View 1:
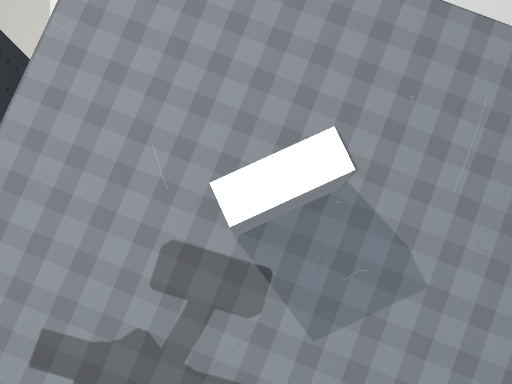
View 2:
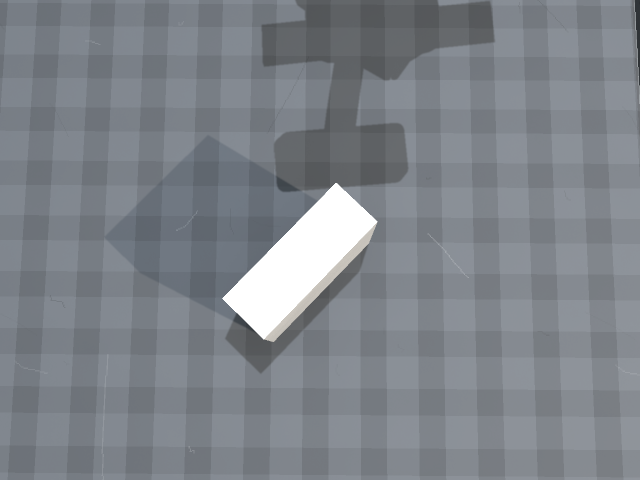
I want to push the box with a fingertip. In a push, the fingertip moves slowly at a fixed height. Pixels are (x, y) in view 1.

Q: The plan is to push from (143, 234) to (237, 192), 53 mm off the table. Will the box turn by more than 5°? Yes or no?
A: No
